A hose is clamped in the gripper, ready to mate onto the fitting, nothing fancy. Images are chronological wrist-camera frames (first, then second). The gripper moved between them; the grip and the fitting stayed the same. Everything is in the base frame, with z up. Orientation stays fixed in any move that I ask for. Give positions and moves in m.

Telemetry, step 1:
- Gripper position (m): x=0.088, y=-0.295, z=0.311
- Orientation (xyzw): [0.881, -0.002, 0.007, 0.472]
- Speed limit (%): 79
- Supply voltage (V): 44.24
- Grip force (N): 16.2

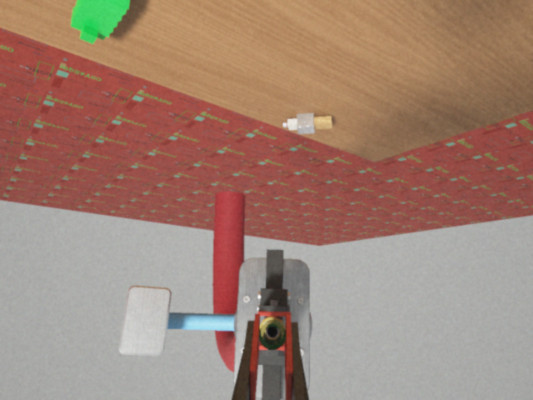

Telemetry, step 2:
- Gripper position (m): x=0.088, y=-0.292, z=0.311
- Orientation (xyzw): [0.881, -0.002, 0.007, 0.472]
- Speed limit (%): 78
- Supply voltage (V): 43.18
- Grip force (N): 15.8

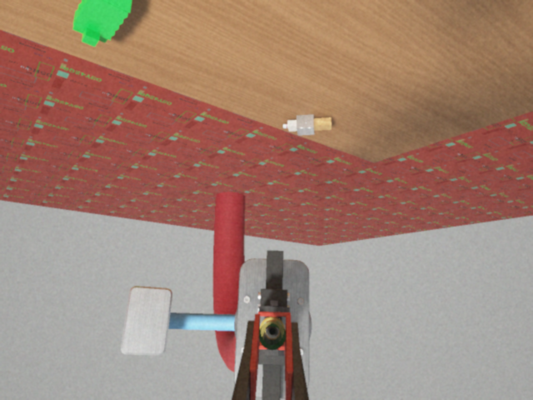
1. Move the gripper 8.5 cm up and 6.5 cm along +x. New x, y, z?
x=0.153, y=-0.292, z=0.396
